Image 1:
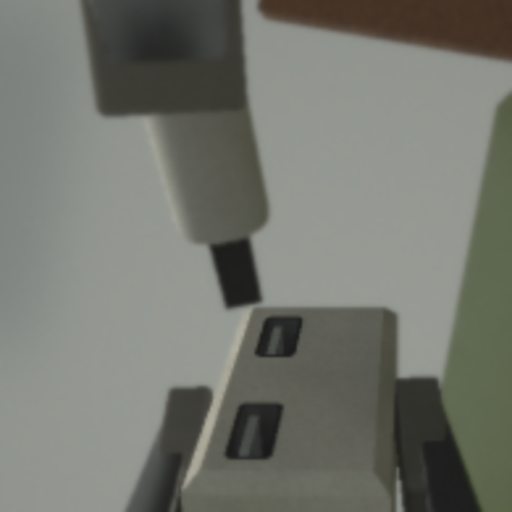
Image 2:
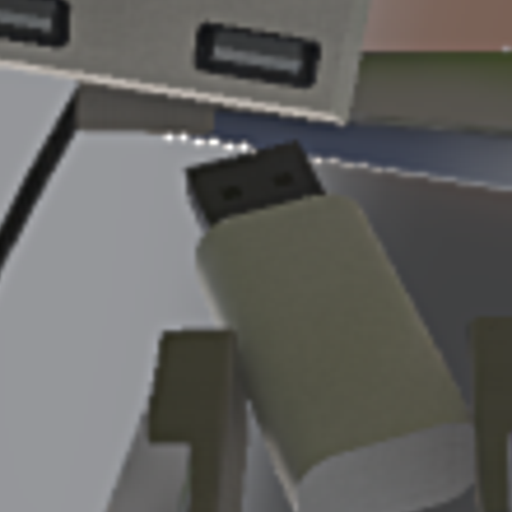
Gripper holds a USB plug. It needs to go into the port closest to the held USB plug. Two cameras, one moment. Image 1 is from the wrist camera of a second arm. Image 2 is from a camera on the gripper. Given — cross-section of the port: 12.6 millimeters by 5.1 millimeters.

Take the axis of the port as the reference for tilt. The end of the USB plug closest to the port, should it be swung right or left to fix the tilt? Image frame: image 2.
It should be swung right.
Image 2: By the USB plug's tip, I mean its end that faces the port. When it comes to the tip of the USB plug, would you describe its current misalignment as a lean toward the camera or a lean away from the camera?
Toward
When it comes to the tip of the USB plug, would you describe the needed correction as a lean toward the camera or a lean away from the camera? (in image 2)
Away
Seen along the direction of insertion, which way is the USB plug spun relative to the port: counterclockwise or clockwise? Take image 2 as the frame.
It's spun counterclockwise.
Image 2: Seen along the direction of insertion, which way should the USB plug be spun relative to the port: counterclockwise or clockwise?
It should be spun clockwise.
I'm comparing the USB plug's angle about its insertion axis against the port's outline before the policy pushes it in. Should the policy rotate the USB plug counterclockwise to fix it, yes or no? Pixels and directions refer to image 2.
No.
